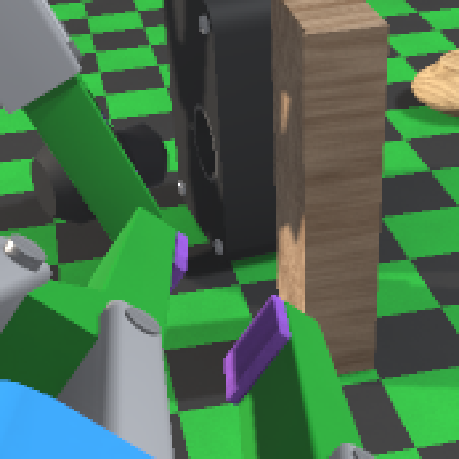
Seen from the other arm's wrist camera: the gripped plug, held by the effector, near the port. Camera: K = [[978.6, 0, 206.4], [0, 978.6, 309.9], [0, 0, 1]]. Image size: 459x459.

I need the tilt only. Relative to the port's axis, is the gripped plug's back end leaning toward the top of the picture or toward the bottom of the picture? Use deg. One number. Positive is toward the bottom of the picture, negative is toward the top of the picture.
6
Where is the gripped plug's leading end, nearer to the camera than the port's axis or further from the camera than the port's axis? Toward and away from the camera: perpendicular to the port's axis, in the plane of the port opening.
Further
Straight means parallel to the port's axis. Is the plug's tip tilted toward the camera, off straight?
No.
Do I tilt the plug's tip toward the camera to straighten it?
Yes.
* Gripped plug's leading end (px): (157, 152)
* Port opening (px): (204, 143)
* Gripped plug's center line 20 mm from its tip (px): (94, 172)
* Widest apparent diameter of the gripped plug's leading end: 46 px
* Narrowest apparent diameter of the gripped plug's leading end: 18 px
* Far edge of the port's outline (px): (196, 145)
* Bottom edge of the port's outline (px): (211, 178)
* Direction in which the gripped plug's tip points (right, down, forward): [0.85, -0.34, 0.40]
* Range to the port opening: 27.2 cm
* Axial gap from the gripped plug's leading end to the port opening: 11.3 mm
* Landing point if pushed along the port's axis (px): (195, 144)
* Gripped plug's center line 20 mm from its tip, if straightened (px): (88, 165)
